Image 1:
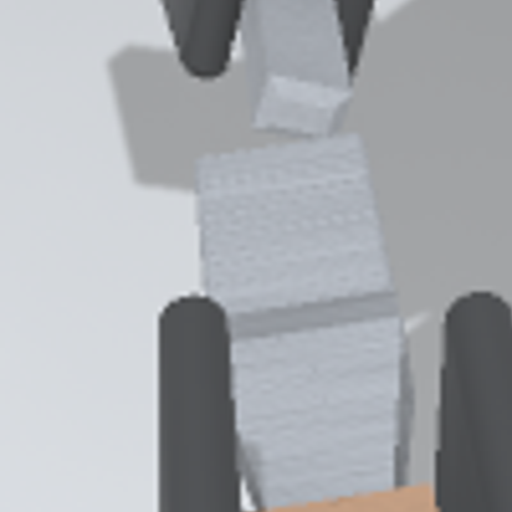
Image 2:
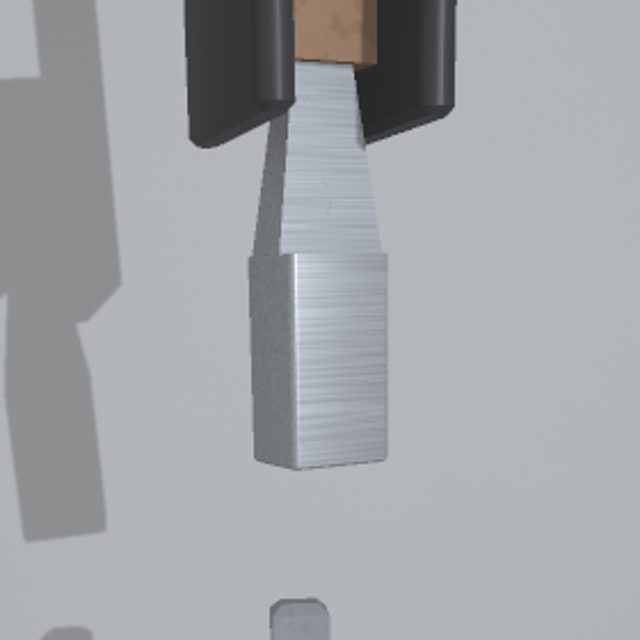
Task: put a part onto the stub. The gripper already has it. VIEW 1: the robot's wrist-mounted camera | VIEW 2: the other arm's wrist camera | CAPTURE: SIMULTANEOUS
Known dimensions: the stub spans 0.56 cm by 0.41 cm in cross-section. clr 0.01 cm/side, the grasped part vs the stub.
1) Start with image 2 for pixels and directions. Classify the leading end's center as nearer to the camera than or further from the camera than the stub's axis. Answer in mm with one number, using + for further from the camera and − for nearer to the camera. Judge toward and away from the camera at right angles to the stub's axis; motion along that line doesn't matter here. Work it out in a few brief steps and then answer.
Image 2: leading end at (319, 461), stub at (299, 601)
Image 1: leading end at (287, 206), stub at (303, 117)
Let g be the gap along the axis, d the offset away from image 2's camera, and s the offset to the right in image 2
s ≈ 2.3 mm
In image 2 it looks 13.3 mm out along the axis: 0.97 g + 0.25 d = 13.3
In image 1 it looks 5.1 mm out along the axis: 0.46 g + 0.77 d - 0.44 s = 5.1
Solving: g = 13.8 mm, d = -0.3 mm
=> -0.3
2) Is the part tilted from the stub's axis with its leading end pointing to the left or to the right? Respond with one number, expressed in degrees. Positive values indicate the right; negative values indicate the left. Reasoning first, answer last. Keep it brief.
Leading end at (319, 461)
30 mm back along its center line: (315, 116)
If it were straight, that would be at (314, 116)
The difference has a component of 0.5 px to the right
At about 11.43 px/mm, that's 0.5 / 11.43 = 0.0 mm
Its back end leans asin(0.0 / 30) = 0° that way
=> 0
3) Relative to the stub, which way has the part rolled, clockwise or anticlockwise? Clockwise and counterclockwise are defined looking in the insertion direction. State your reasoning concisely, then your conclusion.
Across its leading end, its midline runs from (272, 466) to (365, 456)
Matched to the stub, that would run from (266, 463) to (372, 459)
So it's rolled about 24° anticlockwise
=> Anticlockwise
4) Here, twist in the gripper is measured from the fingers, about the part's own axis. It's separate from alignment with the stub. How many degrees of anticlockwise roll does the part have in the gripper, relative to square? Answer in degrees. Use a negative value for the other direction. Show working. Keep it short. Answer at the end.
Across its leading end, its midline runs from (272, 466) to (365, 456)
Square in the fingers, that would run from (268, 465) to (369, 457)
So it's rolled about 9° anticlockwise
=> +9
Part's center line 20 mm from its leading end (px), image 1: (313, 386)
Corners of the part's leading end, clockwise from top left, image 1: (191, 156), (362, 129), (381, 255), (214, 281)
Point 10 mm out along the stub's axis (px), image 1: (316, 191)
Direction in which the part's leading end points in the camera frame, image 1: [-0.08, -0.46, 0.89]
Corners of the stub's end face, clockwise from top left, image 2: (280, 599), (316, 597), (318, 602), (281, 604)
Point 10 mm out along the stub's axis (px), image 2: (297, 500)
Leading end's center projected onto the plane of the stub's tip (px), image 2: (321, 601)
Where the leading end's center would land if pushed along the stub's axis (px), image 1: (273, 103)
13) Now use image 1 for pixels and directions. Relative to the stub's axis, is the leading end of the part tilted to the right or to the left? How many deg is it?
0°
